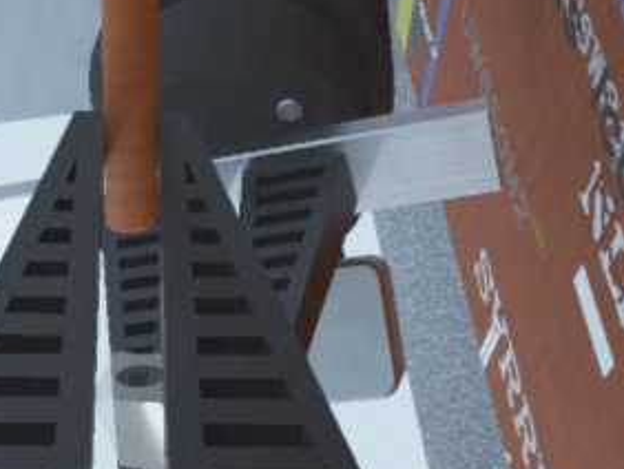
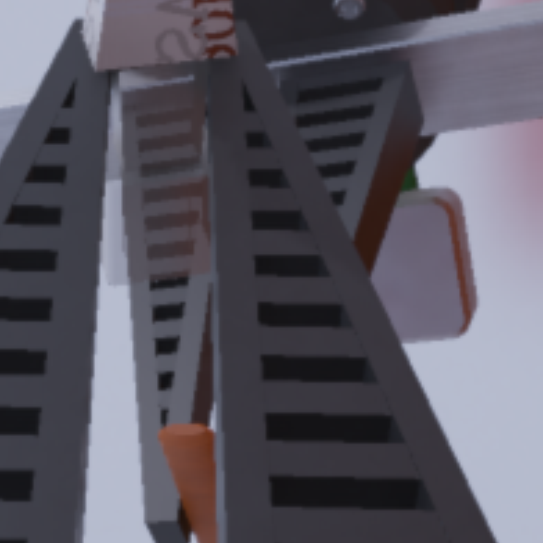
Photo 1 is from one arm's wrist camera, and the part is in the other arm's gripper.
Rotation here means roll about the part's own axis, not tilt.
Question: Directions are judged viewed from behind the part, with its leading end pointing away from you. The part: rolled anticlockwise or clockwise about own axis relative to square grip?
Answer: anticlockwise
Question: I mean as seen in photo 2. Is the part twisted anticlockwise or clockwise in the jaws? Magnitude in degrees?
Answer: anticlockwise, 13 degrees
